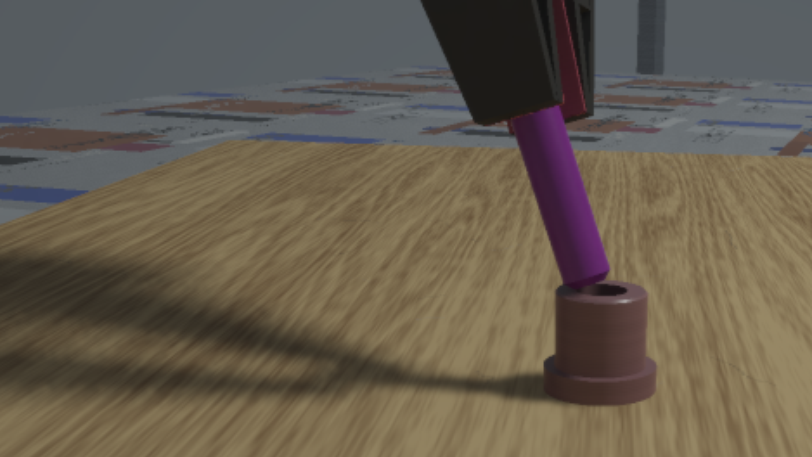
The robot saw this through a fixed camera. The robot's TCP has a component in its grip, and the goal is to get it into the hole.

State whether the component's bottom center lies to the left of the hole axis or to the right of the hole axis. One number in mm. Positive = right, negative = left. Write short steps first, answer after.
Bottom at x=589, y=284, hole at x=601, y=289
Gap along the axis ≈ 1.2 mm
Pushed straight in, it lands at x=589, y=290
Its miss has a component of 12.2 px left
Scale that way ≈ 5.67 px/mm
Offset = 12.2 / 5.67 = 2.2 mm
=> -2.2
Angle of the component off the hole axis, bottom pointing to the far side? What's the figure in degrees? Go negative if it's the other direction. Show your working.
If it were straight, the component would be seen about 77° from end-on
It's seen about 86° from end-on
Its rear end leans 86 - 77 = 9° to the far side, so its bottom points to the near side
=> -9
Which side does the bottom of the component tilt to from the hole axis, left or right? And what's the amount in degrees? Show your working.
Bottom at x=589, y=284
20 mm back along its center line: x=553, y=172
If it were straight, that would be at x=591, y=168
The difference has a component of 37.7 px left
At about 5.86 px/mm, that's 37.7 / 5.86 = 6.4 mm
Its rear end leans asin(6.4 / 20) = 19° that way, so its bottom points right
=> 19° right
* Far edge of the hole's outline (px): x=601, y=283
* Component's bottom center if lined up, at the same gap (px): x=601, y=283
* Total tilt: 21°
